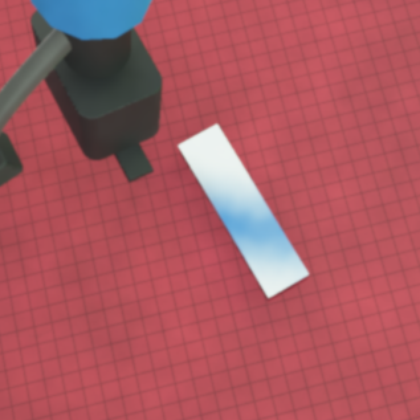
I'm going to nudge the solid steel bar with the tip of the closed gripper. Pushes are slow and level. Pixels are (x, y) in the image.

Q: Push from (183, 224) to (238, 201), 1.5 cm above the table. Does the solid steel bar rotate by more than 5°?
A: Yes

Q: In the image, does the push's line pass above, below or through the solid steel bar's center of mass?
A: Above it

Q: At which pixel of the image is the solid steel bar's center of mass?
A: (242, 211)

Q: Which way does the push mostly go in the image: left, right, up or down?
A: right
